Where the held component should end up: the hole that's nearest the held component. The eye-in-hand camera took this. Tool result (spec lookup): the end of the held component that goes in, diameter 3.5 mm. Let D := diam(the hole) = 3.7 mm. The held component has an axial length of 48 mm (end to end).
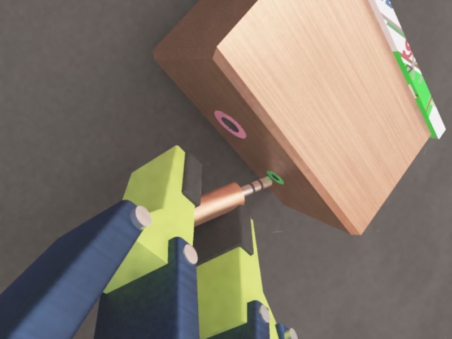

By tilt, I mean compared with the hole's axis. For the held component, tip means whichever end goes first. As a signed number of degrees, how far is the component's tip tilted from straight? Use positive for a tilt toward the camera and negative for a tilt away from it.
-22.3°

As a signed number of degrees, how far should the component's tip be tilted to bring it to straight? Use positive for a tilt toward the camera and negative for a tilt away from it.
+22.3°

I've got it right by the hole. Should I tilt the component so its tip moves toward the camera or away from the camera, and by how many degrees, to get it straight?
Tip toward the camera, 22.3°

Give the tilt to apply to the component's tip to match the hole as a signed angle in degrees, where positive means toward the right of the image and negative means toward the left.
-24.6°

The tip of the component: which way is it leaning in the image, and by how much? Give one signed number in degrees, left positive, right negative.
-24.6°

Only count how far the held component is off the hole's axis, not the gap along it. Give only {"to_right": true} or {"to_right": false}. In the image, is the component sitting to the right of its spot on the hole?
{"to_right": false}

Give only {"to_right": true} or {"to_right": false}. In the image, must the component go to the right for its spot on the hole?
{"to_right": true}

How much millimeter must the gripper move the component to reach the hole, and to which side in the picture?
0.7 mm to the right
